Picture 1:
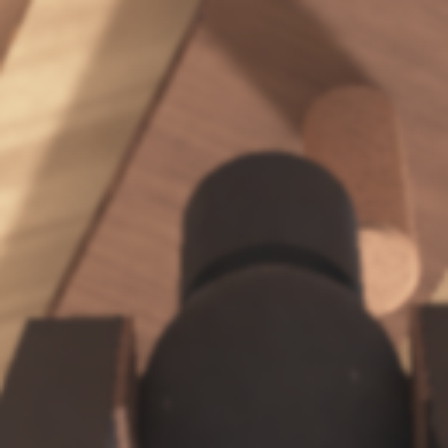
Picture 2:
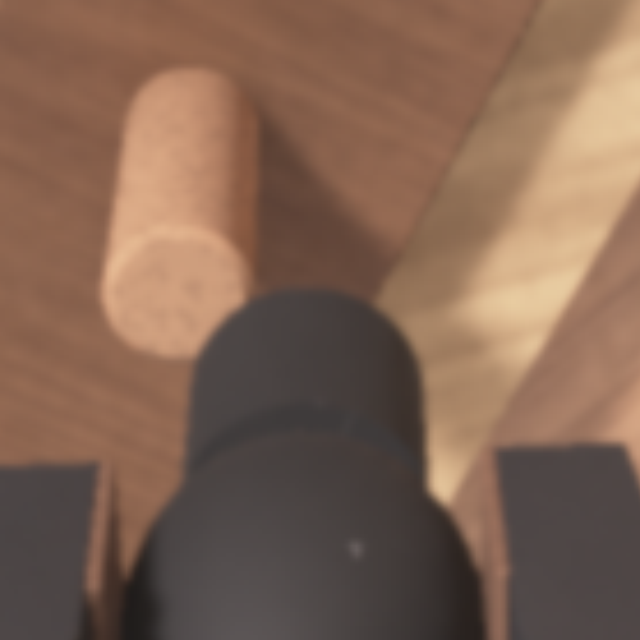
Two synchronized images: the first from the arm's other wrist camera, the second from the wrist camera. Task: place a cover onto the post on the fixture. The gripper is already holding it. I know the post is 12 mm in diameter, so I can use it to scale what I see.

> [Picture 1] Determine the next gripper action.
Shift the cover 9.9 mm right and 7.4 mm away from the camera. Then guide it straight on.
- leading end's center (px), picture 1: (269, 229)
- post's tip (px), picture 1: (363, 273)
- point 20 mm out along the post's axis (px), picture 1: (372, 370)
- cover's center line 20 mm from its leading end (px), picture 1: (272, 325)
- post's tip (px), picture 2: (178, 298)
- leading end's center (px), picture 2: (307, 392)
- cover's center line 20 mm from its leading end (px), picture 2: (305, 514)
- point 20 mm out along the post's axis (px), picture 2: (168, 414)
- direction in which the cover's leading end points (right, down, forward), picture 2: [0.02, -0.51, 0.86]
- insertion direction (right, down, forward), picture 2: [0.01, -0.51, 0.86]
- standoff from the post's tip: 2.8 mm
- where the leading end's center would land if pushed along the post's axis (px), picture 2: (306, 376)
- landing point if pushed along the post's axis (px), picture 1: (269, 216)
